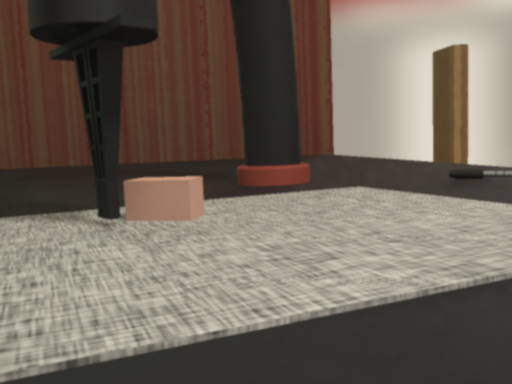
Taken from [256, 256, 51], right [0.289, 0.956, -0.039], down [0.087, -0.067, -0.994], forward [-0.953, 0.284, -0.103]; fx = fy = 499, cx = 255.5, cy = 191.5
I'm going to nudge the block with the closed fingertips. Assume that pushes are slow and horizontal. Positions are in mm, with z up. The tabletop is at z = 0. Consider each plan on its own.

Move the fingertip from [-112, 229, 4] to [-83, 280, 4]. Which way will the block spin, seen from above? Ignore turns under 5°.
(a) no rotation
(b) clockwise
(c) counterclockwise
c

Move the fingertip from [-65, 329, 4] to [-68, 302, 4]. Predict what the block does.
It slides, and turns clockwise by about 20° (seen from above).

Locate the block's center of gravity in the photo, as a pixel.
[164, 198]

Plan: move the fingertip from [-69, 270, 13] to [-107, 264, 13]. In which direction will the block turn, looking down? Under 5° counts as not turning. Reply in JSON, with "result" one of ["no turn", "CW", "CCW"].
{"result": "CW"}

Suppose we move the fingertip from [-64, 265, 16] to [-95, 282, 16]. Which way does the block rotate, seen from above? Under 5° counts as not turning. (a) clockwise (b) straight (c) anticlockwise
a

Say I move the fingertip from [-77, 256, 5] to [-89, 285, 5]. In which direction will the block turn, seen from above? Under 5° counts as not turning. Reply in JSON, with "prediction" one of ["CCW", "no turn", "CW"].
{"prediction": "CW"}
